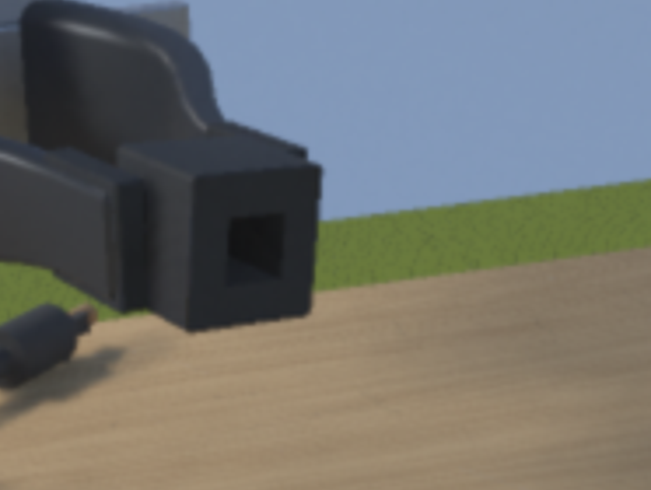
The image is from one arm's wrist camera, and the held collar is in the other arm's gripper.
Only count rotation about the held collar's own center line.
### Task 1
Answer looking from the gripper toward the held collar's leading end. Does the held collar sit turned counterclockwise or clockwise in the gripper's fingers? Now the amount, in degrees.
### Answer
5° counterclockwise
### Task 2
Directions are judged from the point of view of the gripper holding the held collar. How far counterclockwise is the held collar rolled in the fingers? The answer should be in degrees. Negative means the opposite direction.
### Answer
5
